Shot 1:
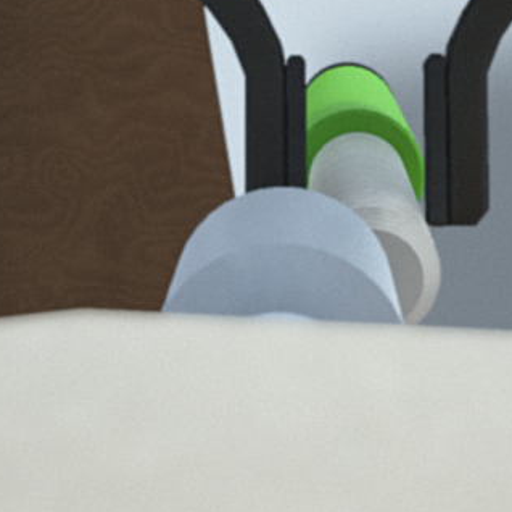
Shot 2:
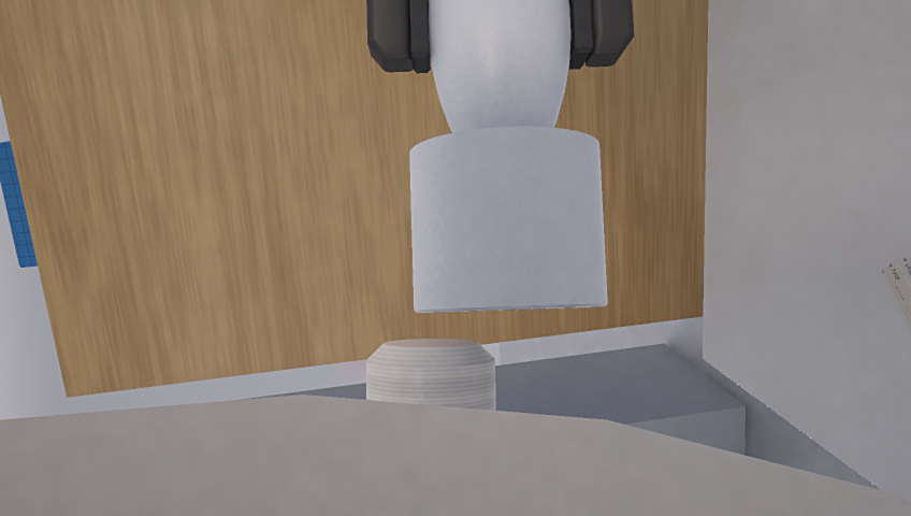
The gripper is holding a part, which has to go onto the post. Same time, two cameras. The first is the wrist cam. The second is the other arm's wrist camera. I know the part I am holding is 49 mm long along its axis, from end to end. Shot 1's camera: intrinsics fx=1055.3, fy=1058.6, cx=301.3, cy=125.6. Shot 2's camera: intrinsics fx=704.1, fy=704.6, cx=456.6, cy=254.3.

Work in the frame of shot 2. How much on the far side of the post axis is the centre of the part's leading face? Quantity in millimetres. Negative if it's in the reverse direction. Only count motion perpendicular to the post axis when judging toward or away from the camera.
0.2
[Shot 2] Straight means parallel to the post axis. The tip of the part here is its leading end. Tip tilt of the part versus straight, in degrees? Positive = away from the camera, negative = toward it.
-3°
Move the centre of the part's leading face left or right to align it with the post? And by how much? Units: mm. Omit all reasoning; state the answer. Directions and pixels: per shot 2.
Left, 9.3 mm
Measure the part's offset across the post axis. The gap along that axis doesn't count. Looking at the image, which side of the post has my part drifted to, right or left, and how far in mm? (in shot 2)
Right, 9.3 mm
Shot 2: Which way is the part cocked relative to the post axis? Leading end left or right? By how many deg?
Right, 1 deg
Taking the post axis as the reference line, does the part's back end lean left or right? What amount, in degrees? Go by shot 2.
Left, 1 deg
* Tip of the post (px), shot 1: (372, 279)
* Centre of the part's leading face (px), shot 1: (283, 291)
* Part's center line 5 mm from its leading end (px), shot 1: (282, 309)
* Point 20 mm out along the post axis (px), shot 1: (382, 347)
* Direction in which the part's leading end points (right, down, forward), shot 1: [0.00, -0.20, 0.98]
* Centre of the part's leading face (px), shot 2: (509, 309)
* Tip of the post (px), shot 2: (430, 342)
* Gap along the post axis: 3.7 mm
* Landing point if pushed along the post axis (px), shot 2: (510, 341)
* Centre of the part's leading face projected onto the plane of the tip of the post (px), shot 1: (285, 280)
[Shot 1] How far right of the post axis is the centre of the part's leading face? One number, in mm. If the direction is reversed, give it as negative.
-9.3
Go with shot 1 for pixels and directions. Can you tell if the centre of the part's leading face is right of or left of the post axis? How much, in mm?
Left, 9.3 mm
